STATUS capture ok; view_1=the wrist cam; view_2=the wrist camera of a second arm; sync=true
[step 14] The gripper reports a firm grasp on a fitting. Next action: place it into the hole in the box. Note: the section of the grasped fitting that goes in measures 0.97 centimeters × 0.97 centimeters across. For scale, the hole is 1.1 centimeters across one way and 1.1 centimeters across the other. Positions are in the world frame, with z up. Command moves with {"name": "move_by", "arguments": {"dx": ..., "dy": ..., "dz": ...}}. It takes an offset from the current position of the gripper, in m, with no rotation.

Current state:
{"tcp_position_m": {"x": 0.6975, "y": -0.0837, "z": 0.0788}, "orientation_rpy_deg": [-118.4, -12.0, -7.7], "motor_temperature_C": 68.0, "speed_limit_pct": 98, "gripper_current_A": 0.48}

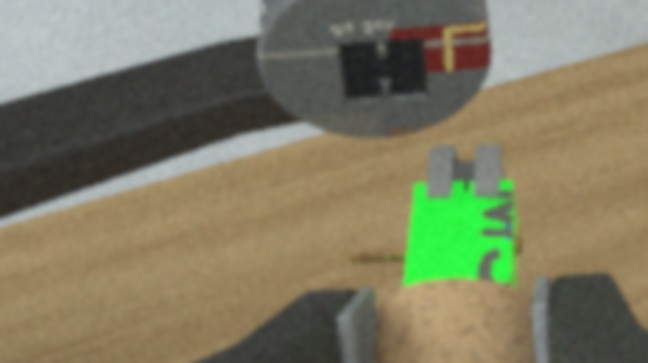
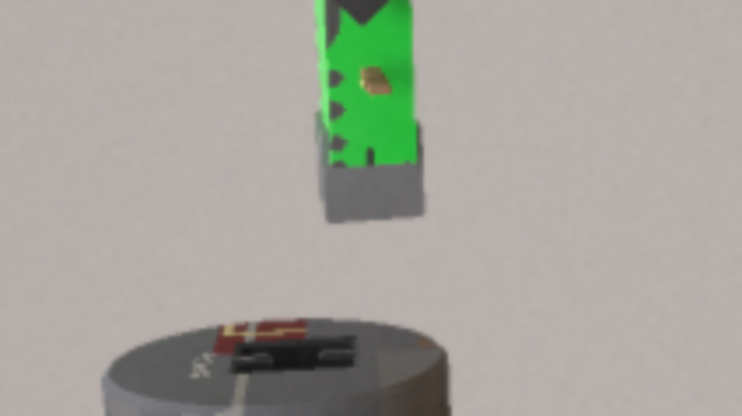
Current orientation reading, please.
[-118.4, -12.0, -7.7]
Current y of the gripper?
-0.0837
